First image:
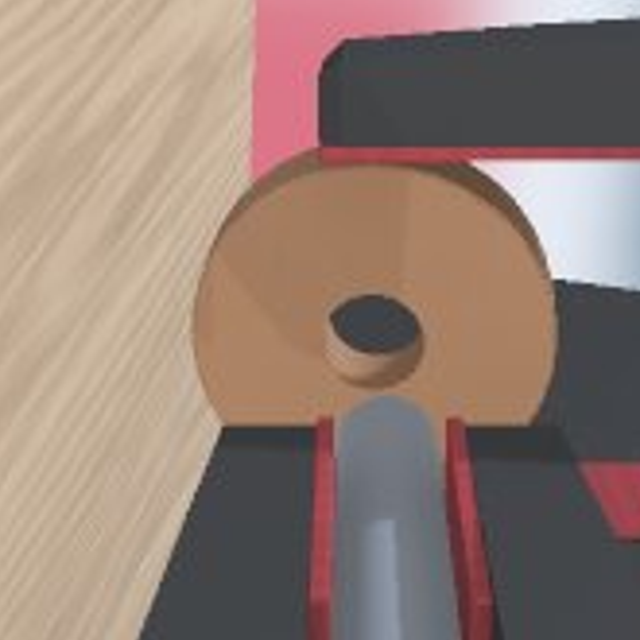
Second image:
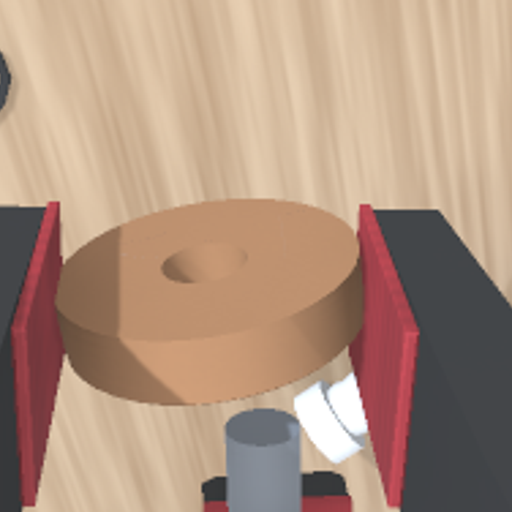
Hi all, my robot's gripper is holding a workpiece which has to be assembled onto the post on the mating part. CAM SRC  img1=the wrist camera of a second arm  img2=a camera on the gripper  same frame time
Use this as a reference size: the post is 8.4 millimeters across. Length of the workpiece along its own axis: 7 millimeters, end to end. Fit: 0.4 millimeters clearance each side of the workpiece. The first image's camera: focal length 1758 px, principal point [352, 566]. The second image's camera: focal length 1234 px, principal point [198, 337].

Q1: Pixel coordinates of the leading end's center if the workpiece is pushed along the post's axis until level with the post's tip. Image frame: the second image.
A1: [219, 424]
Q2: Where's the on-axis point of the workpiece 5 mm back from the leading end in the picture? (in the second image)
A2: [207, 283]
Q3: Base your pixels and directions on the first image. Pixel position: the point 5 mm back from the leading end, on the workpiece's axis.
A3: [375, 320]
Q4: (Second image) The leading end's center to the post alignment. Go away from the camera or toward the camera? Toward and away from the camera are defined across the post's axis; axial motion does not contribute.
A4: toward
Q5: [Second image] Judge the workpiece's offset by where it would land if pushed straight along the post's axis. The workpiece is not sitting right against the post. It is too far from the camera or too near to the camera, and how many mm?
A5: Too far from the camera, by 0.9 mm.
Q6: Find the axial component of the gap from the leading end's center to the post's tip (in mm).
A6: 12.3 mm
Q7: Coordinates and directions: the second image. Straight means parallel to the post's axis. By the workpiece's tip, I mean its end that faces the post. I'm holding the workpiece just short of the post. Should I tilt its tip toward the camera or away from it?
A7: Toward the camera.
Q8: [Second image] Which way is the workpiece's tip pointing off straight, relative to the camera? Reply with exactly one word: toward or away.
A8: away
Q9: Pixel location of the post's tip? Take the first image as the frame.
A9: [386, 443]
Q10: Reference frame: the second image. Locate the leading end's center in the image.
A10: [214, 324]
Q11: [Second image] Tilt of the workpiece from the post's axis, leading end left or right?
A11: right
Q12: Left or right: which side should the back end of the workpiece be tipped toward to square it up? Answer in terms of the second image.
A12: Right
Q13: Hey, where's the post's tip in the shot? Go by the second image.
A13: [262, 426]
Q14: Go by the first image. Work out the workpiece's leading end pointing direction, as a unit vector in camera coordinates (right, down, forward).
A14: [-0.06, 0.52, -0.85]
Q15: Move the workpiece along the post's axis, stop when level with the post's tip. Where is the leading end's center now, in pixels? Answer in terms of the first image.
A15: [374, 389]
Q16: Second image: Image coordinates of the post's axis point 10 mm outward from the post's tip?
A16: [260, 345]
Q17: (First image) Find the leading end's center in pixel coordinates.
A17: [373, 342]
